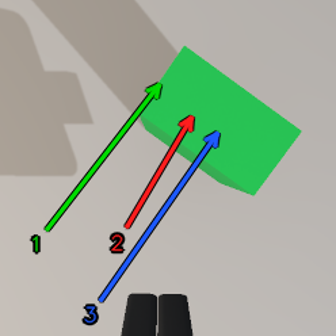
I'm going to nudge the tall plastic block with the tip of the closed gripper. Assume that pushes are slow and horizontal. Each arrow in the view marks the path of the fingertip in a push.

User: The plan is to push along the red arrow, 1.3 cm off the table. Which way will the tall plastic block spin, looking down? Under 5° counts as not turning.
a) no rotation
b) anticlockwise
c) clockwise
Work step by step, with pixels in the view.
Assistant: The push goes from [127, 226] to [191, 118].
In the view, it goes mostly up.
The center of mass is at [206, 130]. Projected to the push's height, it's at [200, 134].
The push's line passes left of the center of mass.
Pushing up, left of the center of mass, turns it clockwise.
Answer: c
